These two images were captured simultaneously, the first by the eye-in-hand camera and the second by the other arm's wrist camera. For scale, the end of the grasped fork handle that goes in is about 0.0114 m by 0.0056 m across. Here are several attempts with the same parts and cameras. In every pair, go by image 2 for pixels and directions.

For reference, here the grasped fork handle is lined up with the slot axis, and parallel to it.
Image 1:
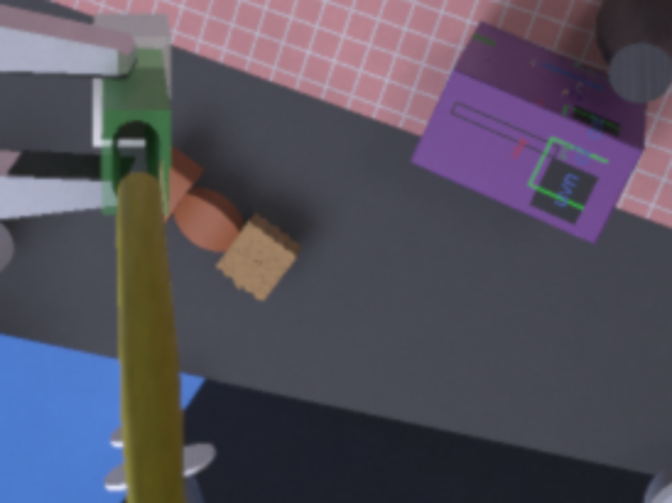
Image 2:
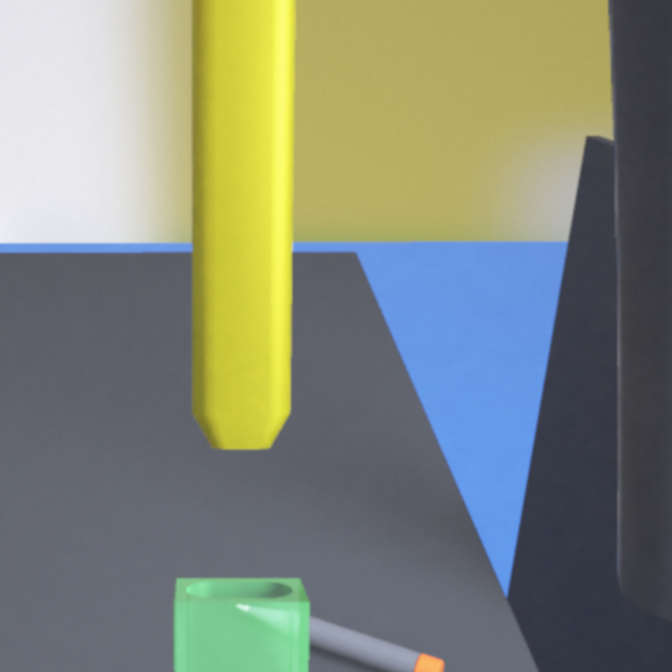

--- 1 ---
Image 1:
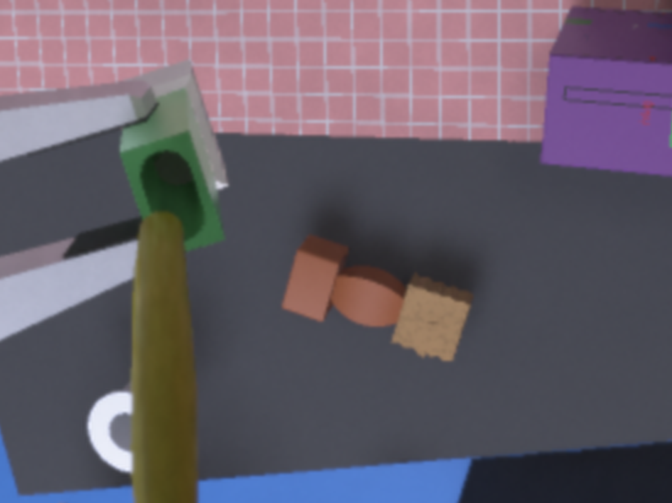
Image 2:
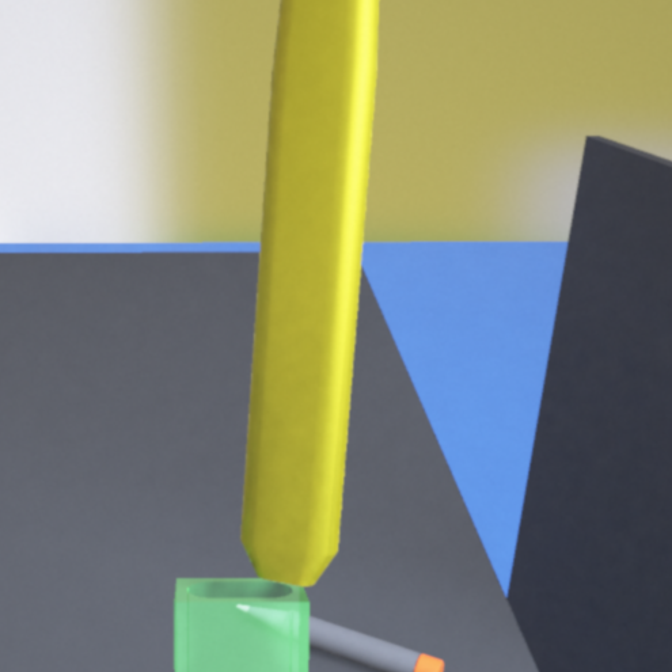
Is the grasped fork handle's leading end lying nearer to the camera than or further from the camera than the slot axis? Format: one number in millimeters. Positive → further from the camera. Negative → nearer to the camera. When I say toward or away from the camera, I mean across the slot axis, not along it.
-3.2
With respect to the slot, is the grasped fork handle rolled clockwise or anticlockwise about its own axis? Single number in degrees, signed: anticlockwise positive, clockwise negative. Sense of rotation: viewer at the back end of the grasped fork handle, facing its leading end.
-26
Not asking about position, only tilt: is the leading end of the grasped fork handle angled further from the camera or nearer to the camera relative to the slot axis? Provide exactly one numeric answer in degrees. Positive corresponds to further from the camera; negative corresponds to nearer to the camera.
0
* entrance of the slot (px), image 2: (240, 589)
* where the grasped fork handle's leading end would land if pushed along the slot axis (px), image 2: (285, 598)

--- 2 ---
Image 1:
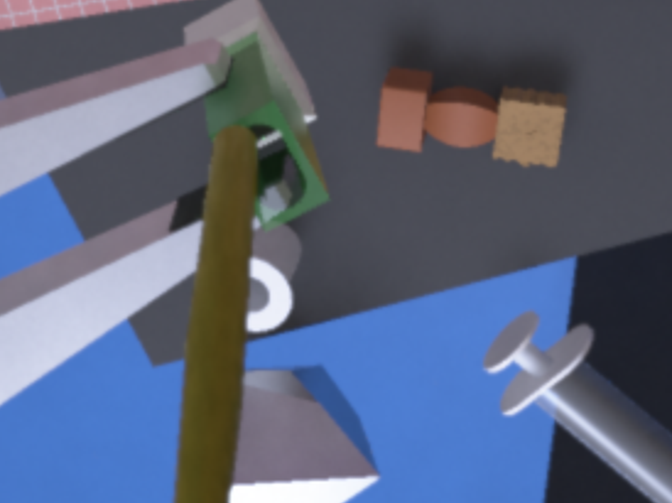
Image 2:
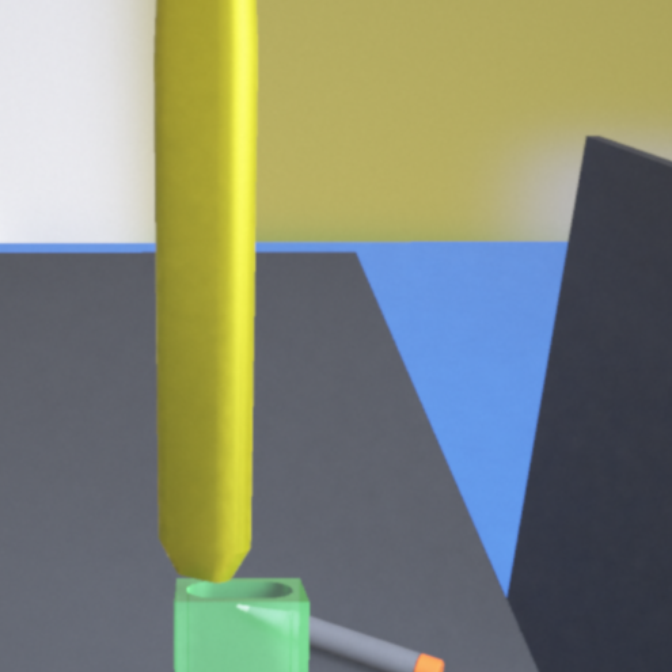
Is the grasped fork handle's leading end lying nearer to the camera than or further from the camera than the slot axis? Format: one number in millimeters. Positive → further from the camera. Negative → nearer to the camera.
-2.8
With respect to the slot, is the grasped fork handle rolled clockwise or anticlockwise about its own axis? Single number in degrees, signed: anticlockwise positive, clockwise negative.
-31
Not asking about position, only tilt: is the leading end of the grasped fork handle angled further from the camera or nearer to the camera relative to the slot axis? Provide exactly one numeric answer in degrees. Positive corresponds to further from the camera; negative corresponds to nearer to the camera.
6
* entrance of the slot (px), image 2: (240, 589)
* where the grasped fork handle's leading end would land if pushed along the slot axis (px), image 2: (203, 596)
